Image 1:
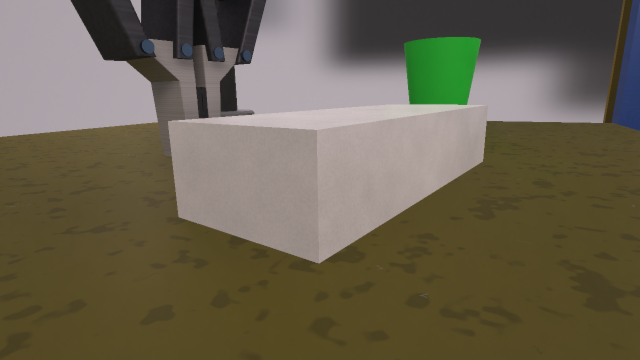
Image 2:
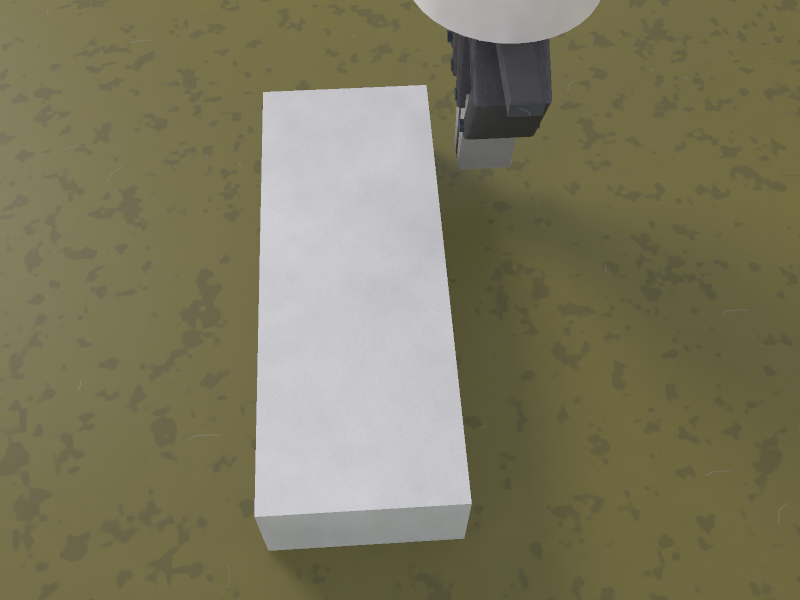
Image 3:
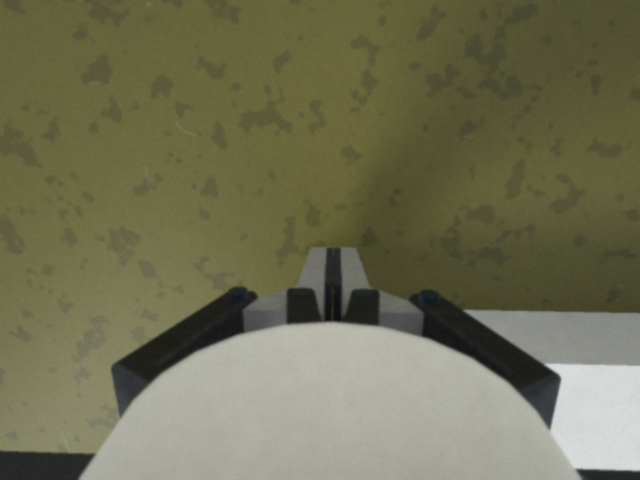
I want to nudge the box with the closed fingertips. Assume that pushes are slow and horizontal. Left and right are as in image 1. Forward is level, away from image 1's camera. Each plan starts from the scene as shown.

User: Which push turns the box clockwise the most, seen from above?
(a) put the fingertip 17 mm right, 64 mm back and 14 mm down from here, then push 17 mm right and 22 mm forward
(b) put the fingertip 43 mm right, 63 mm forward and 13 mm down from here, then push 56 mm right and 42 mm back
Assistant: (b)
